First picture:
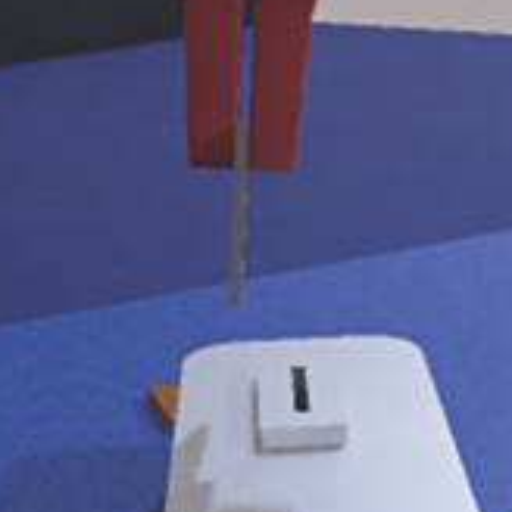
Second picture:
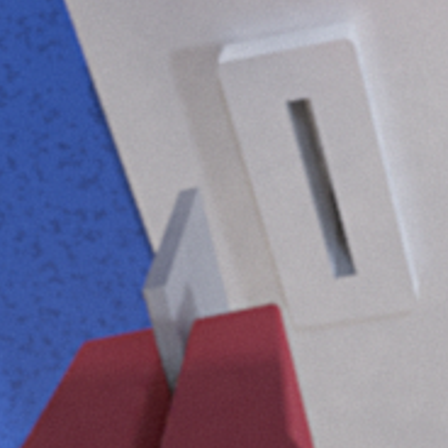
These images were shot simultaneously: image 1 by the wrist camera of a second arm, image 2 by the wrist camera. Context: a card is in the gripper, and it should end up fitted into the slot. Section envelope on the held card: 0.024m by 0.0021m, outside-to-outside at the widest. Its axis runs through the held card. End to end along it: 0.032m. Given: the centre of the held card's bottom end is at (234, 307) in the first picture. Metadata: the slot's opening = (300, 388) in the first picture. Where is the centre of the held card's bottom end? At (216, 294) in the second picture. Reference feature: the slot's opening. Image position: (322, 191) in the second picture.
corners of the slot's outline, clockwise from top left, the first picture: (290, 366), (305, 366), (310, 412), (294, 413)
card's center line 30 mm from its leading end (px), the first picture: (242, 141)
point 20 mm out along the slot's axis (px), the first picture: (295, 284)
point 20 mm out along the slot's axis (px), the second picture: (315, 298)
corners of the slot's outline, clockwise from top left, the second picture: (284, 101), (309, 96), (357, 275), (333, 279)
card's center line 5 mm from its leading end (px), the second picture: (212, 310)
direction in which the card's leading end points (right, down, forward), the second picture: [0.05, -0.28, 0.96]
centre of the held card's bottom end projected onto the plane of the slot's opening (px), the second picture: (229, 208)
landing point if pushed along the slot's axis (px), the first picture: (239, 392)
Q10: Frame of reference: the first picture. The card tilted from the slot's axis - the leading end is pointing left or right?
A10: left
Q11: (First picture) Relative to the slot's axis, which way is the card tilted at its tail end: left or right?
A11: right
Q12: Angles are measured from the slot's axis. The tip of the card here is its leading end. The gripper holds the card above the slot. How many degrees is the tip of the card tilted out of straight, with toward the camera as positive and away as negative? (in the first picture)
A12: +17°
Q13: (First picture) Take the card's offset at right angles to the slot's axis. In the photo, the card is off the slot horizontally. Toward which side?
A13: The left side
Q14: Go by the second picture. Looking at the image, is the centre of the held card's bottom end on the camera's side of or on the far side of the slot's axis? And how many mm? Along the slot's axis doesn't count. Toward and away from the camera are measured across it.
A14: far side, 4 mm
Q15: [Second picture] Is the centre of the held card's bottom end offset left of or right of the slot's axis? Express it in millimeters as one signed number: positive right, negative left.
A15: -10
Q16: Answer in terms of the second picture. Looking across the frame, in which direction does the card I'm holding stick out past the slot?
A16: To the left.
